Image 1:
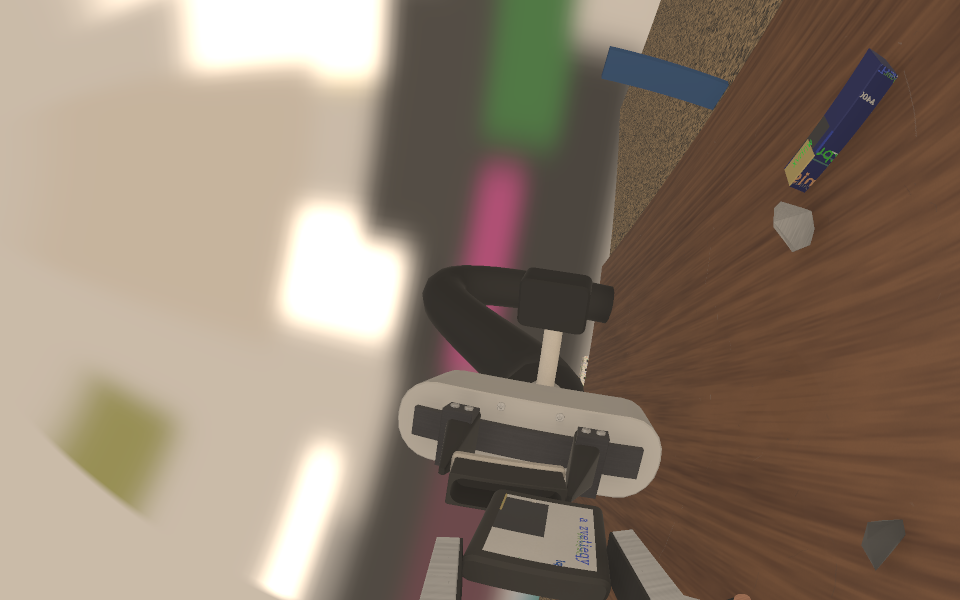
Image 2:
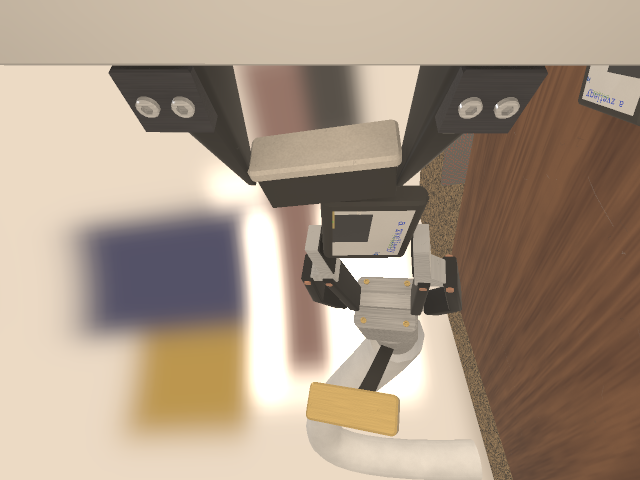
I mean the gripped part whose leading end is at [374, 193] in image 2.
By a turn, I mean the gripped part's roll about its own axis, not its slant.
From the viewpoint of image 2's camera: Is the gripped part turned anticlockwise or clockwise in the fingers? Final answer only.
anticlockwise

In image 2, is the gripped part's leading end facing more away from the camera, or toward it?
toward

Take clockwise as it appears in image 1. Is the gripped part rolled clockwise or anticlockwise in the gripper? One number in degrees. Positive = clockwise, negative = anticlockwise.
8
